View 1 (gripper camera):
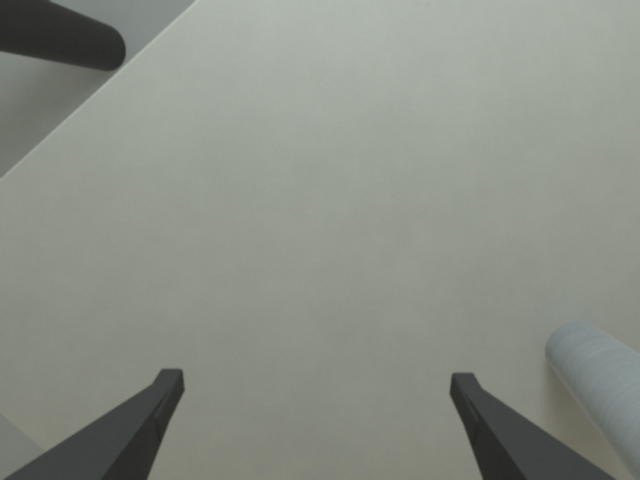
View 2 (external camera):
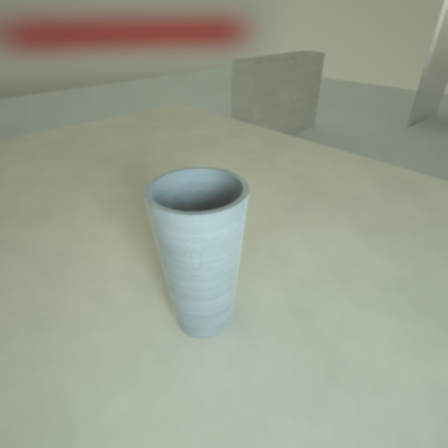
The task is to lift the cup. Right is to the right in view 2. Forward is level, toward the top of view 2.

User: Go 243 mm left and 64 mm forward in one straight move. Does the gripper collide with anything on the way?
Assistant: No.
